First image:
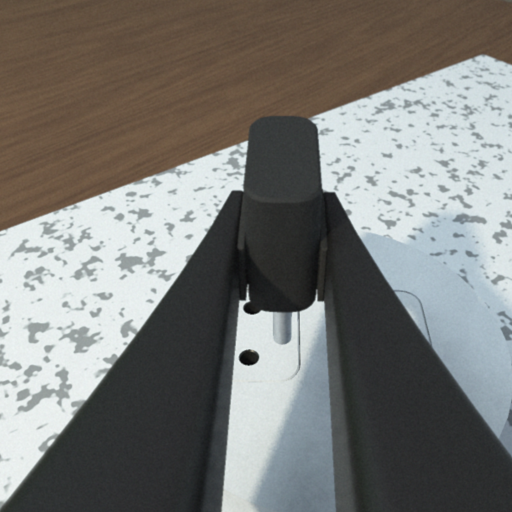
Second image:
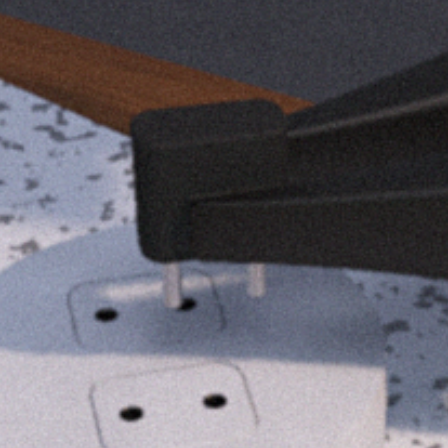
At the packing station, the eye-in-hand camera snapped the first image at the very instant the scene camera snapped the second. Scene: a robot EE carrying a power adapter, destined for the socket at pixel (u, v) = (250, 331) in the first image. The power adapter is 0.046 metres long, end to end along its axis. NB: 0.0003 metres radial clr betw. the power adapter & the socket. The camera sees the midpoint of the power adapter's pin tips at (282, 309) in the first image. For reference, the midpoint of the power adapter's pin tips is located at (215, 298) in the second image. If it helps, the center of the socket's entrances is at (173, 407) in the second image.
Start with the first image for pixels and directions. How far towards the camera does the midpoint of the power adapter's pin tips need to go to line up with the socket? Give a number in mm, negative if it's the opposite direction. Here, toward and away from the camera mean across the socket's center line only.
-13
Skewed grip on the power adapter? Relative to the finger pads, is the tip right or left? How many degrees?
0°
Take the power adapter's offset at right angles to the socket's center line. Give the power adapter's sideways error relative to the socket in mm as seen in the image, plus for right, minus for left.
+9 mm
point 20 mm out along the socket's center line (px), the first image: (248, 281)
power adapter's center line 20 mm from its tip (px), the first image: (282, 249)
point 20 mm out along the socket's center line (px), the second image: (168, 337)
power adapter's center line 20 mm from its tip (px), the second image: (212, 223)
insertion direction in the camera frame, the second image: [-0.03, 0.76, 0.65]
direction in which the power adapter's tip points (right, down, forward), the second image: [-0.04, 0.75, 0.66]
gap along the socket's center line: 22 mm
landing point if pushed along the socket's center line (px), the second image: (218, 375)
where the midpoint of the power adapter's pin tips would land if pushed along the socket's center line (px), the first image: (281, 365)
